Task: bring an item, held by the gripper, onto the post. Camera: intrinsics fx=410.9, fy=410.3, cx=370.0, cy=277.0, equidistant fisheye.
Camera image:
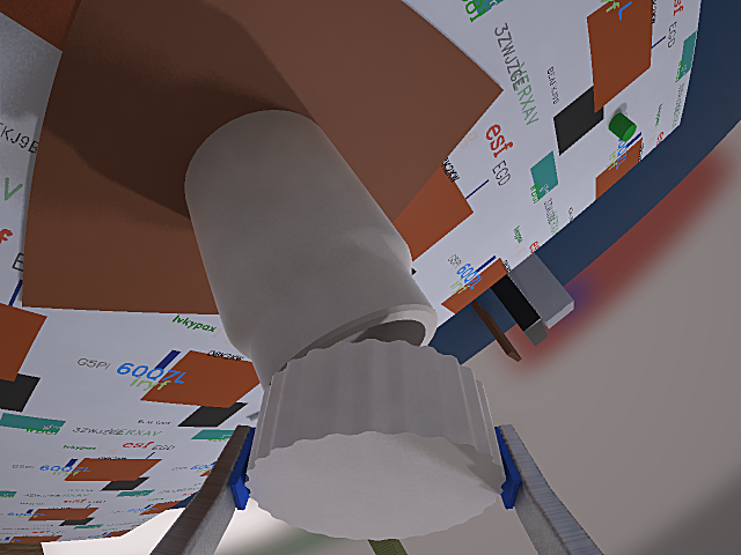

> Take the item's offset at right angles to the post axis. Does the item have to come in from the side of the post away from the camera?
No
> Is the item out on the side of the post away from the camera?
No
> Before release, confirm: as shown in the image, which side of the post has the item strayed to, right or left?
Left
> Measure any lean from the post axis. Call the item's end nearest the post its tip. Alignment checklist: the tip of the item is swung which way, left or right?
right
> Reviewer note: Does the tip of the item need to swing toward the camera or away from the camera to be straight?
The tip needs to swing 27° toward the camera.
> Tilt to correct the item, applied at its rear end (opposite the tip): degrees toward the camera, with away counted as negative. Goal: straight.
-27°
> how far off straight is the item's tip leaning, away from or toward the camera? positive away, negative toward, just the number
+27°
